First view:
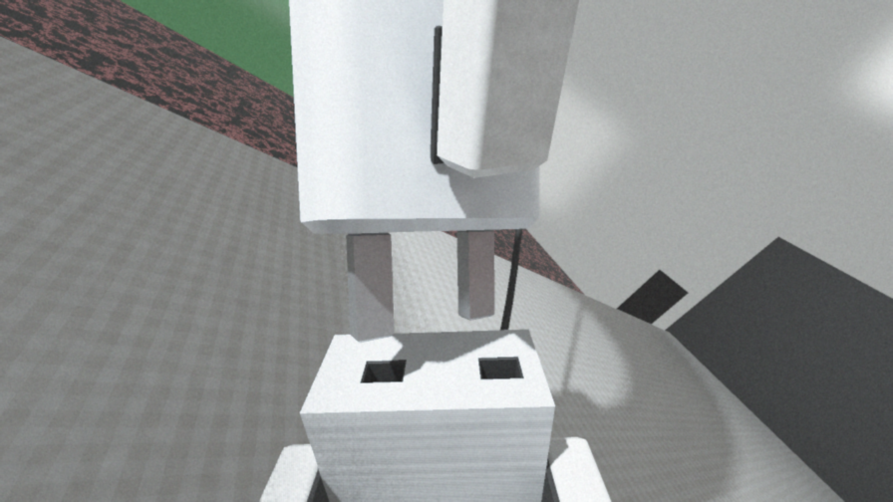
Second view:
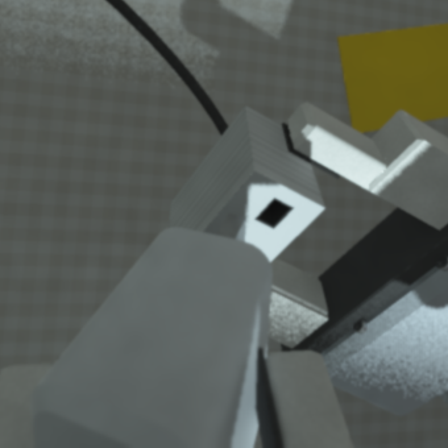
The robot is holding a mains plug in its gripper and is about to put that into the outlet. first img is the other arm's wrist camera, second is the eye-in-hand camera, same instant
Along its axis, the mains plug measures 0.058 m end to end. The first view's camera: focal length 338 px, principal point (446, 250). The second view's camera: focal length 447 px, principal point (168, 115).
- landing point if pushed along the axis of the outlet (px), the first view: (431, 359)
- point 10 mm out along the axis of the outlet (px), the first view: (439, 327)
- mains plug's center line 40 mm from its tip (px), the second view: (168, 417)
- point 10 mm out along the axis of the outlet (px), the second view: (250, 274)
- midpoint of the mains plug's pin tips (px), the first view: (429, 326)
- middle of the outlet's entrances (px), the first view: (441, 369)
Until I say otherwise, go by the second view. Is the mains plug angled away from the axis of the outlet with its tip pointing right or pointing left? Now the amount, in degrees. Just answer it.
right, 17°
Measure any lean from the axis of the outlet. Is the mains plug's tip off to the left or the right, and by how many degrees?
The right, 17°
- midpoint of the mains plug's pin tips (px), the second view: (235, 268)
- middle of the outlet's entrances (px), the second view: (247, 242)
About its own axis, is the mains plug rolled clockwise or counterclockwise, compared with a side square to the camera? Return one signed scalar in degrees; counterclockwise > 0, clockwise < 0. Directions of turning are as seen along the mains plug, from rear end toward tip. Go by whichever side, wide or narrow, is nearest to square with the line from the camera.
18
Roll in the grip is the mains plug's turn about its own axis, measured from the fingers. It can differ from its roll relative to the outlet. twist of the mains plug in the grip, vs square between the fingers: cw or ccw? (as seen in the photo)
cw
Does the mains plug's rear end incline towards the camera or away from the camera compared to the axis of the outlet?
towards
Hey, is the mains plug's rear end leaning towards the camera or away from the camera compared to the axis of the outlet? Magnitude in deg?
towards, 14°
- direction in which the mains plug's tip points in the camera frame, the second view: [0.39, -0.27, 0.88]
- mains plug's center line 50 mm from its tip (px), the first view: (422, 46)
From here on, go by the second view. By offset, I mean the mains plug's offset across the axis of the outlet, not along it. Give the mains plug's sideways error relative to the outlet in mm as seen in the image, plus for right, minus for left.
-3.3 mm
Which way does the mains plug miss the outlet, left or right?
left
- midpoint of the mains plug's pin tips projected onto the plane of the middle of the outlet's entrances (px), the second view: (233, 242)
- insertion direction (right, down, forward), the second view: [0.08, -0.49, 0.87]
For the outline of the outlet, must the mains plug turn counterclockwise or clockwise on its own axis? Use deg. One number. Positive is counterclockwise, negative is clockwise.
-33
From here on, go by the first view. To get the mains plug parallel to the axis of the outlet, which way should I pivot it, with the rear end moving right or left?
left
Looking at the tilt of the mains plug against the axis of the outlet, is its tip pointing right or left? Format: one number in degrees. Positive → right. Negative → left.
-3
